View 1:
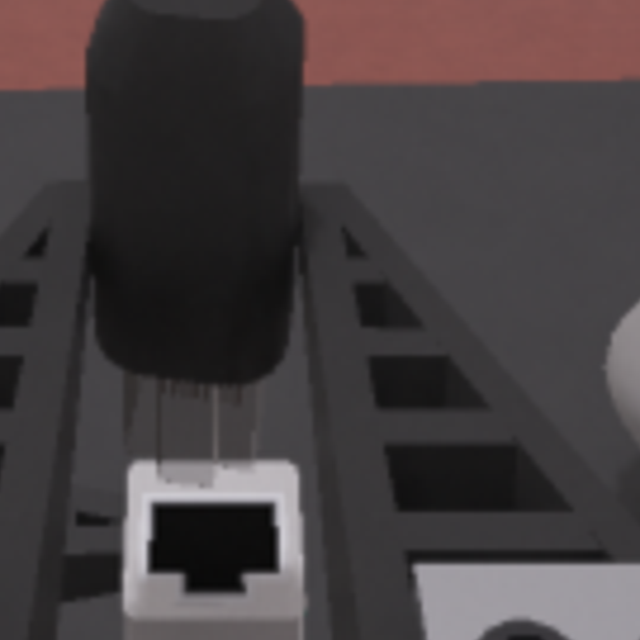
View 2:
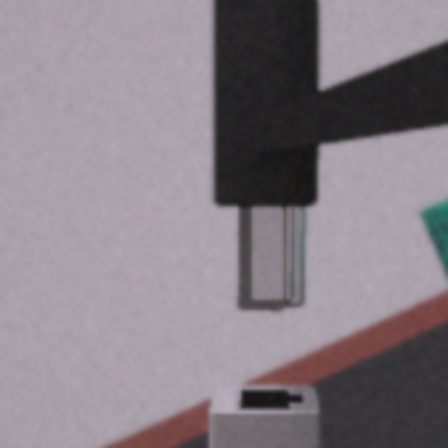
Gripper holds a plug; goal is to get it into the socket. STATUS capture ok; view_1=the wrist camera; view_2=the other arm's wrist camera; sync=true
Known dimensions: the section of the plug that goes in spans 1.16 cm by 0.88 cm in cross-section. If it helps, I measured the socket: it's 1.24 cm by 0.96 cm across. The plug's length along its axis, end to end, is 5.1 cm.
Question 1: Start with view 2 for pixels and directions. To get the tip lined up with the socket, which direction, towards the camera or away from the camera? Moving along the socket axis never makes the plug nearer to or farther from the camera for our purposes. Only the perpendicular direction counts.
away
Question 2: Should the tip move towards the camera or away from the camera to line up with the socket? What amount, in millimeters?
1.8 mm away
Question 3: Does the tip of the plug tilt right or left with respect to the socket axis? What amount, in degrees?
0.2 deg left
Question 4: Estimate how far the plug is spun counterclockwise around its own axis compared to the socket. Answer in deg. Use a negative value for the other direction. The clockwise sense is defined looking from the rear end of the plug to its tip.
-9.2
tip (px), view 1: (195, 433)
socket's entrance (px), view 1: (213, 536)
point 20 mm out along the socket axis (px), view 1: (215, 390)
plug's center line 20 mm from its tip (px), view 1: (195, 273)
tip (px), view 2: (266, 304)
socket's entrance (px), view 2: (264, 399)
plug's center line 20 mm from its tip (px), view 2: (267, 171)
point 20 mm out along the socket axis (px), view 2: (264, 268)
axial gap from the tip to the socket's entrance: 14.7 mm
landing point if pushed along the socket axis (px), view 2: (266, 402)
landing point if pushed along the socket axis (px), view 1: (194, 539)
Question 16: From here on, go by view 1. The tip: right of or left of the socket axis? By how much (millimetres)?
1.8 mm left
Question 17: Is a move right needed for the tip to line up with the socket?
yes
